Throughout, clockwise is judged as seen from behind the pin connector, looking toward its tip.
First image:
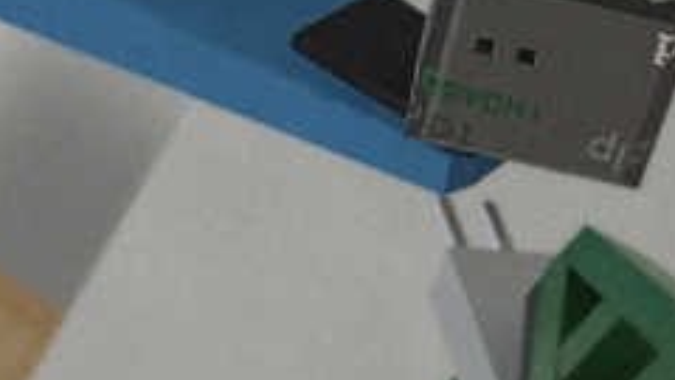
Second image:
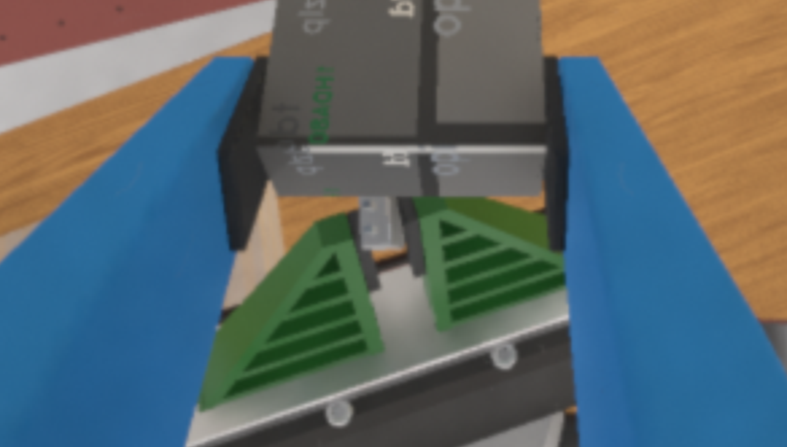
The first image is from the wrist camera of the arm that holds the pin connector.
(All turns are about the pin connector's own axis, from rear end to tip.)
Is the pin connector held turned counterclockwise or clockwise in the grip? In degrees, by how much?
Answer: Counterclockwise, 13°
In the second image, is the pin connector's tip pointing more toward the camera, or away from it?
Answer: Toward
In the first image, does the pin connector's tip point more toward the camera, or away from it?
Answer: Away
